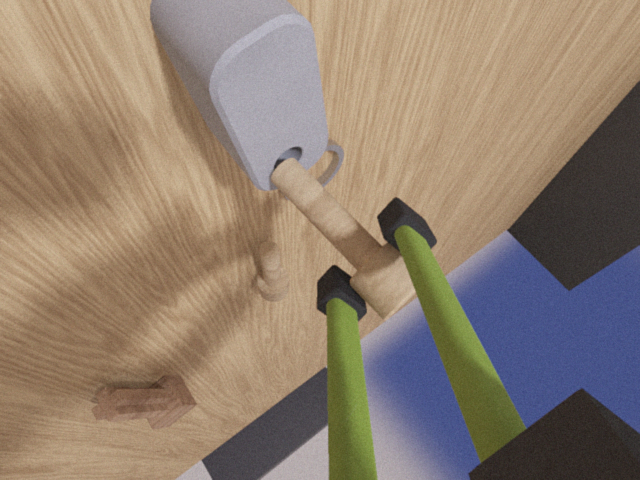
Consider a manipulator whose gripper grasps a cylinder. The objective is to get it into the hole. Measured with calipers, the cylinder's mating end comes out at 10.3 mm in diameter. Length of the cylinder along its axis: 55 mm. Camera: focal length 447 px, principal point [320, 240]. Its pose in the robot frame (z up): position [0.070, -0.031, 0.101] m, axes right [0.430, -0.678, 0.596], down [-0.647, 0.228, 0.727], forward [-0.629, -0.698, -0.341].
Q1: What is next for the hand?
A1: Tilt the cylinder's rear end 4 degrees left and 6 degrees toward the camera, pivoting on its tip. Move the cylinder 3.2 mm right and 1.1 mm toward the camera. Then slide it straight in.

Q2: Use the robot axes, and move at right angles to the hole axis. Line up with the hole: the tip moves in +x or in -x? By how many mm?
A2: 3.2 mm +x

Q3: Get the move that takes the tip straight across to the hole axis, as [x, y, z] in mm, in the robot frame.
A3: [3.2, -1.2, 0.0]

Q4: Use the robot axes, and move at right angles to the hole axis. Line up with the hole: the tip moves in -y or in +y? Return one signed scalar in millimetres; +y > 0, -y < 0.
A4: -1.2
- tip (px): [283, 170]
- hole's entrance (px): [288, 160]
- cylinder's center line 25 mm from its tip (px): [337, 225]
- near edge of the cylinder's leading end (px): [279, 165]
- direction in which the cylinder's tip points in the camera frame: [-0.67, -0.70, 0.25]

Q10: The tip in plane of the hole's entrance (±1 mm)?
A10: yes
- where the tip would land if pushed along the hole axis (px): [282, 168]
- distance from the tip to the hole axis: 3.4 mm
